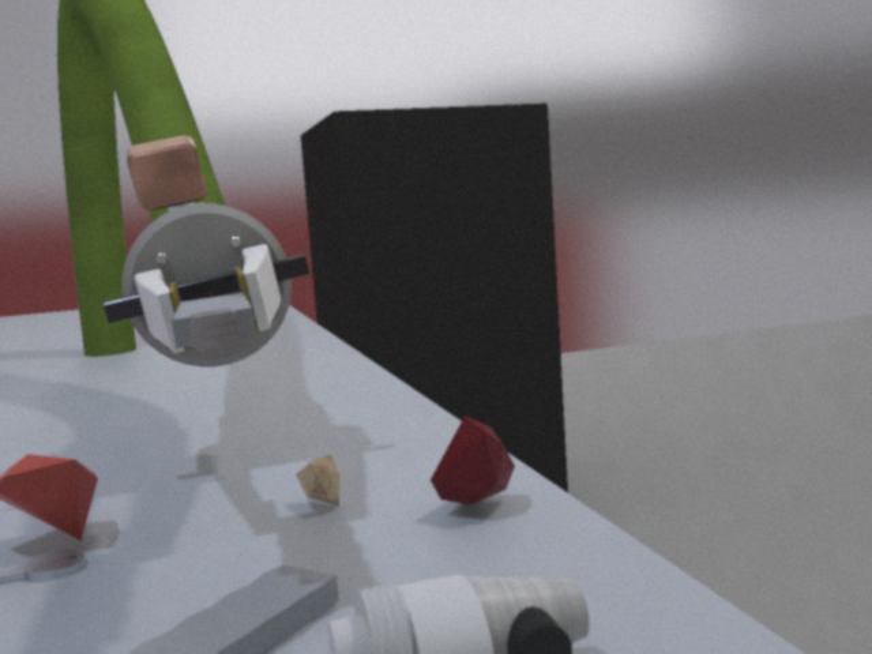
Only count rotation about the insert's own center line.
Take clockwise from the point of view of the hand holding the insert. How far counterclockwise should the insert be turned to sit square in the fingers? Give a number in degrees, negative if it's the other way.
-5.3
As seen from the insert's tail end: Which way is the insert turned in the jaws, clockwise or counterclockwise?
Counterclockwise
